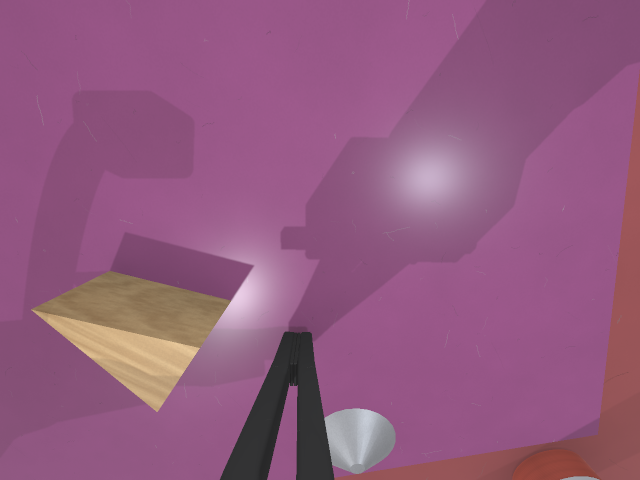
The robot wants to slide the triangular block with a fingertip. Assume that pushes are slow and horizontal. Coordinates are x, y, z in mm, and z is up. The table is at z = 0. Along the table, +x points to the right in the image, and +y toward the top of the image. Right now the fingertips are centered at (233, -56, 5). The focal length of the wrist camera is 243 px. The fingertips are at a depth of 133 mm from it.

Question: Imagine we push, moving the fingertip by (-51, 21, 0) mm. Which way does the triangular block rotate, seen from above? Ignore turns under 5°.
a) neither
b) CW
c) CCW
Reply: c
